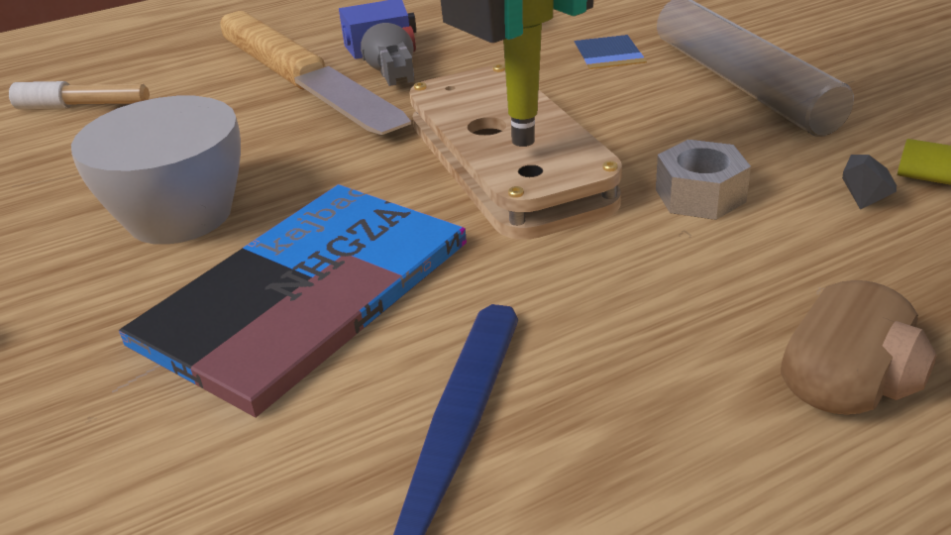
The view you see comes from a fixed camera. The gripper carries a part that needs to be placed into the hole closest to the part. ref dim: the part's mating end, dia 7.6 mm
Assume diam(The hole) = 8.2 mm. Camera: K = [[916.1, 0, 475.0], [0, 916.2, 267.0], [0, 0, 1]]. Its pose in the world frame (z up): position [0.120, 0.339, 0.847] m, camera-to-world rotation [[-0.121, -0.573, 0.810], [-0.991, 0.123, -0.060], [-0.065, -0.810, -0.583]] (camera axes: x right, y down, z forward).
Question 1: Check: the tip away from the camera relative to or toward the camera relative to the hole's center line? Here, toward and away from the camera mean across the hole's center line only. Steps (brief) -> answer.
Tip at (523, 141), hole at (530, 171)
Gap along the axis ≈ 5.8 mm
Pushed straight in, it lands at (523, 157)
Its miss has a component of 14.1 px away from the camera
Scale that way ≈ 1.52 px/mm
Offset = 14.1 / 1.52 = 9.3 mm
Answer: away
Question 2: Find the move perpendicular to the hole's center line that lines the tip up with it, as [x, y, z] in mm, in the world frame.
[-9.5, -0.6, 0.0]
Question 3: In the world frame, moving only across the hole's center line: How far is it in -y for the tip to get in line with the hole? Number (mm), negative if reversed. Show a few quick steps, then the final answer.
Move right ≈ 2.0 mm, along [-0.15, -0.99, 0.00]
Move away from the camera ≈ -9.3 mm, along [0.99, -0.15, 0.00]
y: 2.0 × -0.99 + -9.3 × -0.15 = -0.6 mm
Answer: 0.6
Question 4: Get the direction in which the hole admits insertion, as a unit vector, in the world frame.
[0.00, 0.00, -1.00]
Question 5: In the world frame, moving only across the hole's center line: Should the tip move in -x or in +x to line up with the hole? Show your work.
Move right ≈ 2.0 mm, along [-0.15, -0.99, 0.00]
Move away from the camera ≈ -9.3 mm, along [0.99, -0.15, 0.00]
x: 2.0 × -0.15 + -9.3 × 0.99 = -9.5 mm
Answer: -x
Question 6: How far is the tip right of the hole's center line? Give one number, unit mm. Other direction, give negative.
-2.0
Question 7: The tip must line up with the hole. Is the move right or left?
right
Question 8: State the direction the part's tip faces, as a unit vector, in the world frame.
[-0.02, 0.03, -1.00]
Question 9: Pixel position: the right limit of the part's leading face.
(534, 141)
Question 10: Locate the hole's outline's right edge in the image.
(543, 170)
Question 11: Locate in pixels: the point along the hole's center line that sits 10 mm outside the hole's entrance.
(529, 143)
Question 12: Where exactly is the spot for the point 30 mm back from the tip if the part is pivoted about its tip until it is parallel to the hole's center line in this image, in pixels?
(519, 54)
